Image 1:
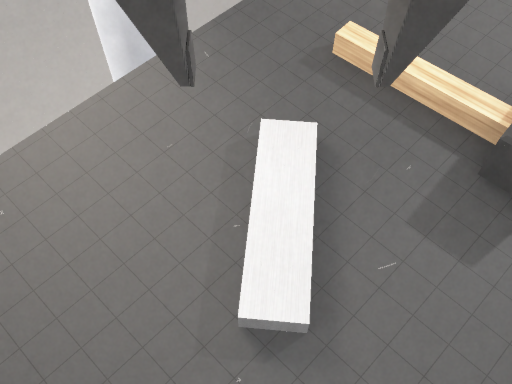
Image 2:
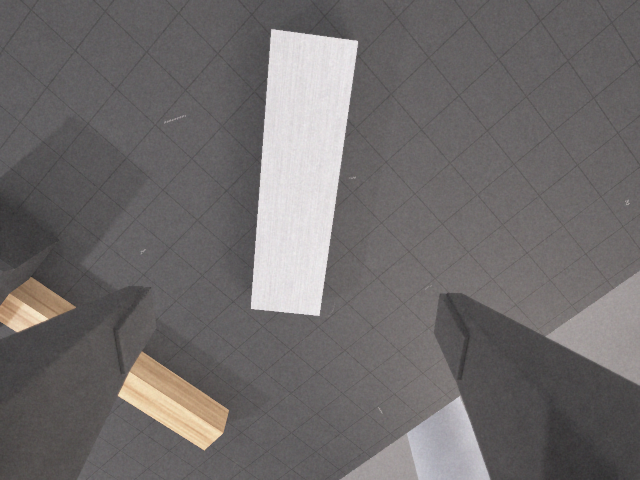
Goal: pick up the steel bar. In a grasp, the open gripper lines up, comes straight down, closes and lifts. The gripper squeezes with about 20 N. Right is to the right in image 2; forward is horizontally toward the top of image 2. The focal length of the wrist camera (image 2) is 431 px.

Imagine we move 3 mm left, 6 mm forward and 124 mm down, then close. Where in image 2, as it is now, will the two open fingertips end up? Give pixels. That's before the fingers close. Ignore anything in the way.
(220, 190) and (377, 194)

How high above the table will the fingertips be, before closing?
9 mm

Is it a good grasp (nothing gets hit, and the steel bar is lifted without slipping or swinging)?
Yes

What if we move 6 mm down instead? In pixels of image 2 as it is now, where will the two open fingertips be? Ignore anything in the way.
(160, 297) and (431, 303)

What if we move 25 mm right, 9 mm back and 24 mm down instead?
(245, 296) and (482, 301)

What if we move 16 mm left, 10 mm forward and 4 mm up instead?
(94, 285) and (391, 291)

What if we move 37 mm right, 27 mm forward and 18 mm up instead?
(258, 251) and (603, 259)
